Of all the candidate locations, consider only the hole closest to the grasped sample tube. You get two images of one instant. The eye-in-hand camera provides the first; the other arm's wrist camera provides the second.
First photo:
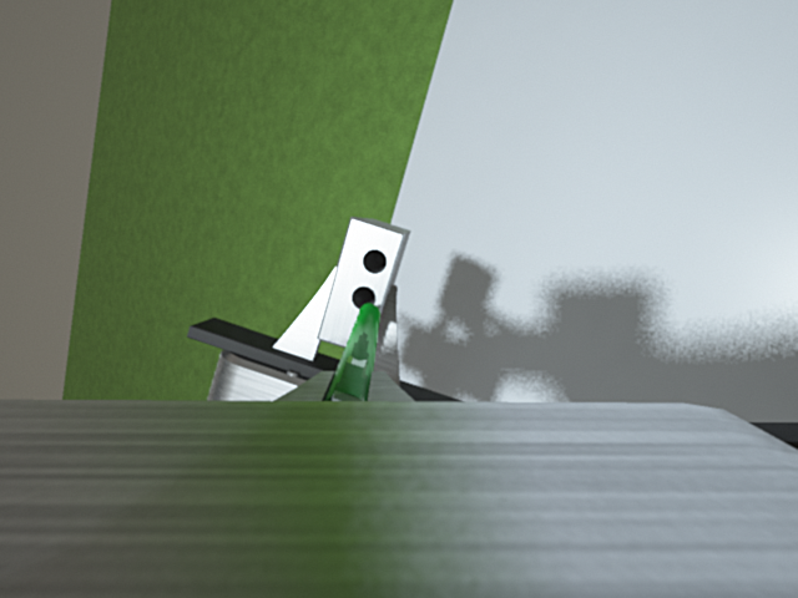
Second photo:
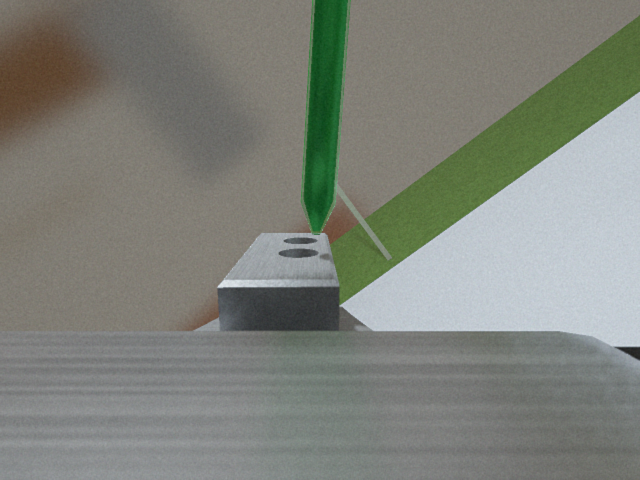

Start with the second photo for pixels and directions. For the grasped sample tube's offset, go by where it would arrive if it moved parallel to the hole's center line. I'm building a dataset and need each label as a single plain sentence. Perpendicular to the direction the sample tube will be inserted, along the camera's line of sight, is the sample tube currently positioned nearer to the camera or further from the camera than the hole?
It is positioned nearer to the camera.

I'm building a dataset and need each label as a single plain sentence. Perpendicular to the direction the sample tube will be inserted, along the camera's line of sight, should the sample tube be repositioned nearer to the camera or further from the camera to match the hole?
It should be repositioned further from the camera.

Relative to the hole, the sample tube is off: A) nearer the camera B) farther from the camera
A

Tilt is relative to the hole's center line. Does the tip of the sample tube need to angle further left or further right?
Further right

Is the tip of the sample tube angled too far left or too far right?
Too far left

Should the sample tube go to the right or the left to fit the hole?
It should go to the left.

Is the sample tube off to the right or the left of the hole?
It's off to the right.
